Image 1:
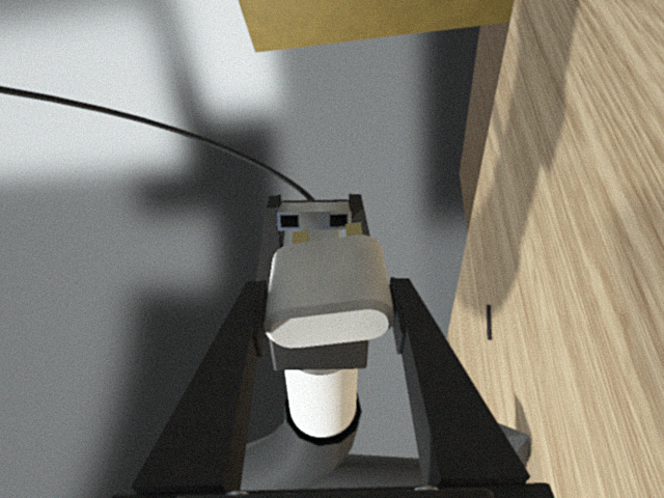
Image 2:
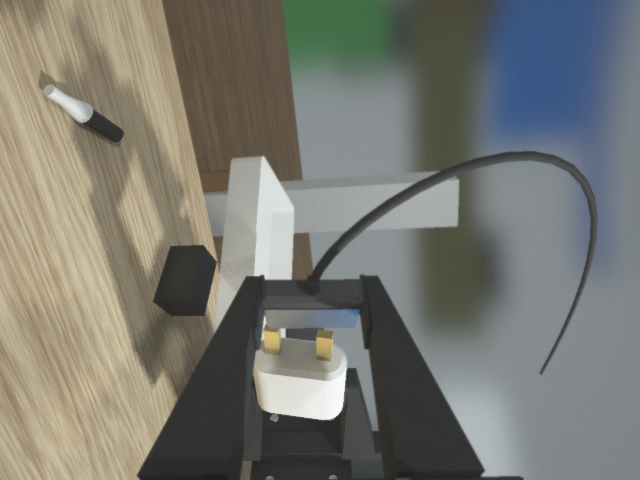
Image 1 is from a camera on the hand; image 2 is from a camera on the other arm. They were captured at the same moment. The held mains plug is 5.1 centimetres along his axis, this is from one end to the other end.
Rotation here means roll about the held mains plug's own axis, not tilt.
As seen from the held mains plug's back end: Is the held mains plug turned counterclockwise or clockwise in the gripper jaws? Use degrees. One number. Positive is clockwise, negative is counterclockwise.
-9
